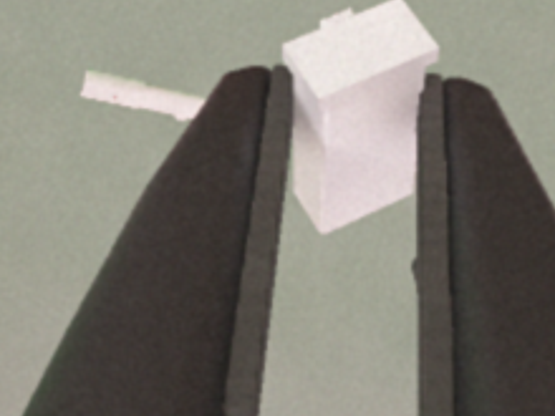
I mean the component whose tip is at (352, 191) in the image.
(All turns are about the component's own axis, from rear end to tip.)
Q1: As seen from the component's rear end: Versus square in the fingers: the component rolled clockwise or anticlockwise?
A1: Anticlockwise
